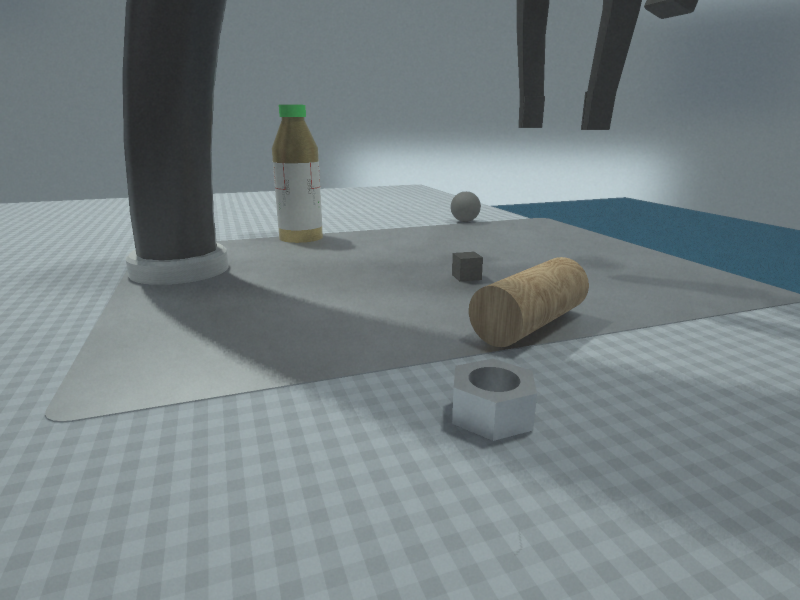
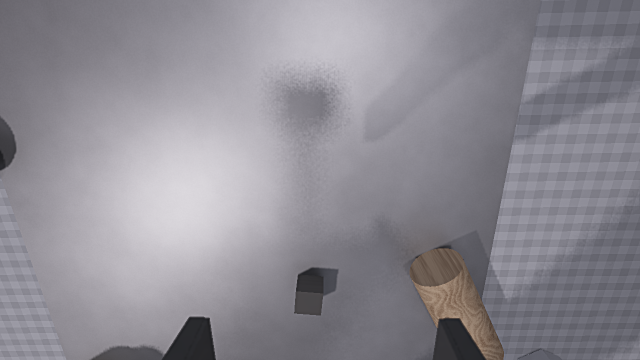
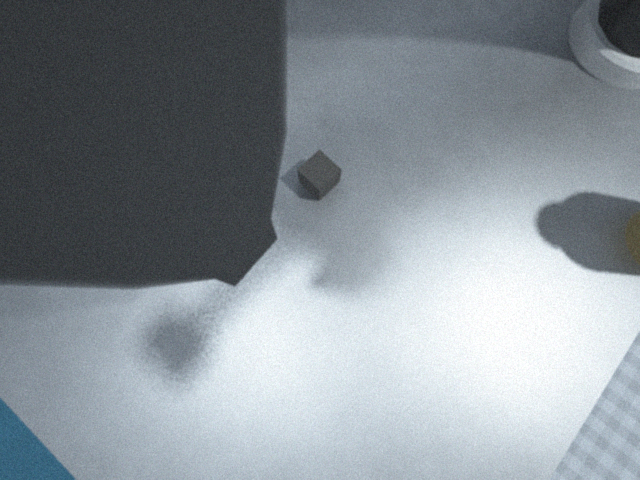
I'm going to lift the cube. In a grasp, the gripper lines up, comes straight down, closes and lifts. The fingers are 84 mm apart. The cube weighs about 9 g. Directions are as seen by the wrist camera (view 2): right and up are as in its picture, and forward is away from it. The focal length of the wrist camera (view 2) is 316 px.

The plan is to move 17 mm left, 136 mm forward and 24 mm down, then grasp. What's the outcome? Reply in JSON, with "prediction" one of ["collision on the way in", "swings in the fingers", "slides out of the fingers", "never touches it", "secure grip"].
{"prediction": "secure grip"}

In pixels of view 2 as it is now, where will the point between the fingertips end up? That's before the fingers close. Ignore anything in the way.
(300, 285)

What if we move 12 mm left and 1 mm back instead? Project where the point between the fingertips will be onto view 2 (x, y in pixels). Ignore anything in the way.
(292, 340)

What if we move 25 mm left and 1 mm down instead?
(258, 341)

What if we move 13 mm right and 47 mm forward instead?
(348, 294)

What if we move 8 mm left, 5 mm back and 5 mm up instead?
(302, 332)

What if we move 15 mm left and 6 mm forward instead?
(285, 332)

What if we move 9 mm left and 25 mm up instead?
(300, 273)

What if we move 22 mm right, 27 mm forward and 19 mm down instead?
(371, 351)
